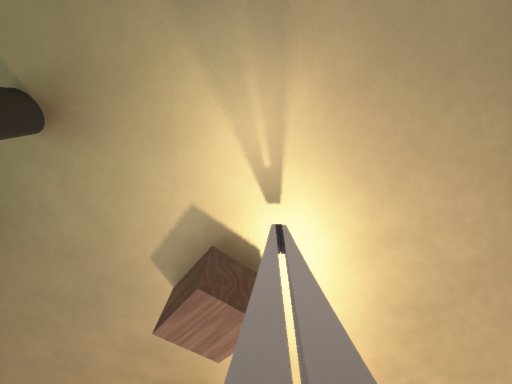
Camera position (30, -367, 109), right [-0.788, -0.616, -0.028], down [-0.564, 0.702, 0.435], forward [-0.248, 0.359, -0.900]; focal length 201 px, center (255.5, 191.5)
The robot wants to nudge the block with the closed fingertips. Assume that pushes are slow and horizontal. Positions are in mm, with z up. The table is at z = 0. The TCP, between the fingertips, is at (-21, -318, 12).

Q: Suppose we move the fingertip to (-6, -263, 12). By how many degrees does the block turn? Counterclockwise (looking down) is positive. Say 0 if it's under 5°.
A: 19
